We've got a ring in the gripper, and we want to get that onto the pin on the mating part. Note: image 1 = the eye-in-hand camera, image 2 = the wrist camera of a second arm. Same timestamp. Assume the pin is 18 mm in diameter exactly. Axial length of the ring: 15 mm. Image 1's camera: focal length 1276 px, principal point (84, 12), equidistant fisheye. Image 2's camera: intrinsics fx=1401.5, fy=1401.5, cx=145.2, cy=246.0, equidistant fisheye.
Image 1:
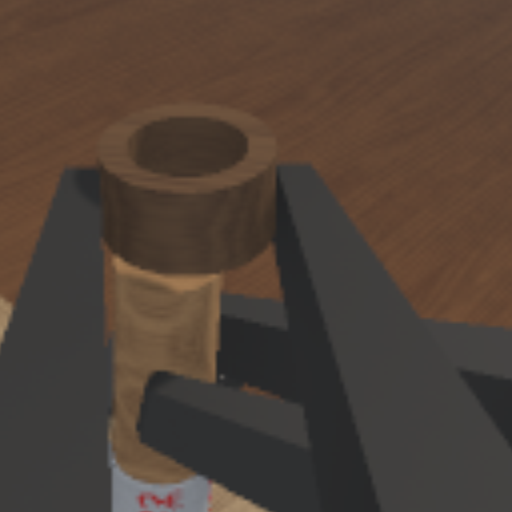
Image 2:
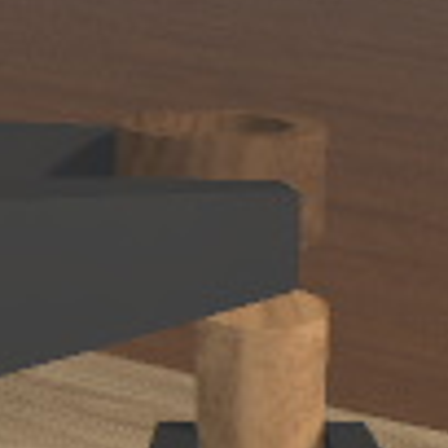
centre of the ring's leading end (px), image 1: (188, 227)
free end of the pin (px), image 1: (168, 259)
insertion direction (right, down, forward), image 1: [0.01, 0.91, 0.43]
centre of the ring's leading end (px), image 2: (219, 234)
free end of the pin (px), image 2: (262, 306)
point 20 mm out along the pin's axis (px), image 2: (266, 163)
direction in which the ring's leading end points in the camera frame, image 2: [-0.01, 0.97, 0.23]
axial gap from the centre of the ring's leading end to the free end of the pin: 11.6 mm
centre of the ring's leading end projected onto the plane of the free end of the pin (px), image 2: (217, 318)
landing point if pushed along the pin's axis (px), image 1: (186, 287)
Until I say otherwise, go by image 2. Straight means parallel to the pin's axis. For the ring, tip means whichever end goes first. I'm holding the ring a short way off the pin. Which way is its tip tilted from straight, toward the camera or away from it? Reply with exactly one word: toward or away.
toward
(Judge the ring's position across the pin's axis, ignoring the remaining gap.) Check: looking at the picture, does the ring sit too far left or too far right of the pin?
Too far left
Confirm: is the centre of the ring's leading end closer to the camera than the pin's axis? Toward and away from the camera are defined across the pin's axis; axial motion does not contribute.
yes
